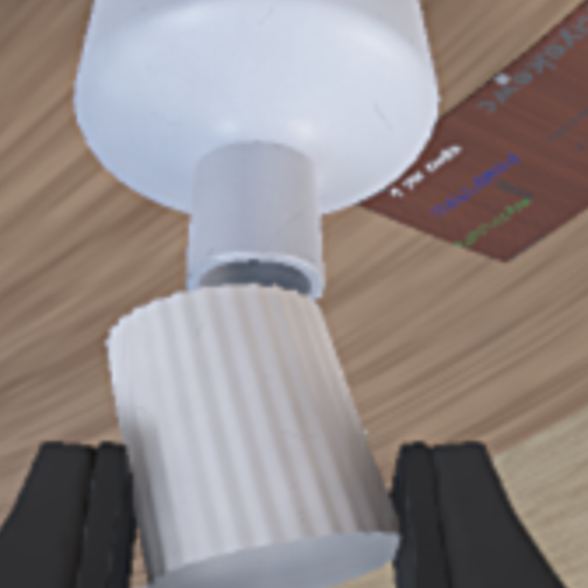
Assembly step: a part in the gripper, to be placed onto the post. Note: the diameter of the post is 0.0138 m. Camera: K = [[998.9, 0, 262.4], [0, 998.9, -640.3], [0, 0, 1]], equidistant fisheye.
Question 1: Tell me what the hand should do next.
Tilt the part's tail end 12° left, pivoting on its leading end. Shift the part 3.6 mm right and 3.0 mm away from the camera. Then push it straight on.
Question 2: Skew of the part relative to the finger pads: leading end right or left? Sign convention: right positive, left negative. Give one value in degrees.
-12
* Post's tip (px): (254,287)
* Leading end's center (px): (215,336)
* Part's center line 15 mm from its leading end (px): (248,463)
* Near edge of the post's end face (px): (256,253)
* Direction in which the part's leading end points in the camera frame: [-0.21, -0.07, 0.97]
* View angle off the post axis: 57°
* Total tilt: 12°
